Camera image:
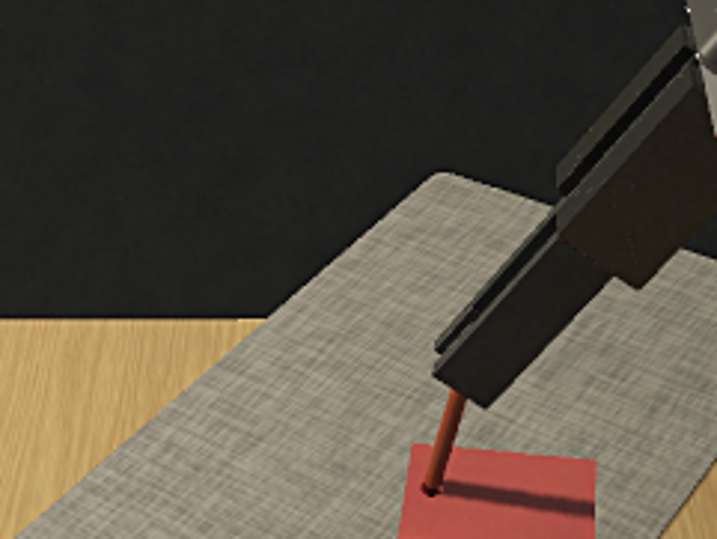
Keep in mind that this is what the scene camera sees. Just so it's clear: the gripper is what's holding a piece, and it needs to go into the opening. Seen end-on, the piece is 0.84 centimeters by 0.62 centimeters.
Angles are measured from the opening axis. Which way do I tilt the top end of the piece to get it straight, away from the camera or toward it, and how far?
Toward the camera, 5 degrees

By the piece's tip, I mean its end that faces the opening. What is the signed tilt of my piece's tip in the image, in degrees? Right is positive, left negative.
-10°
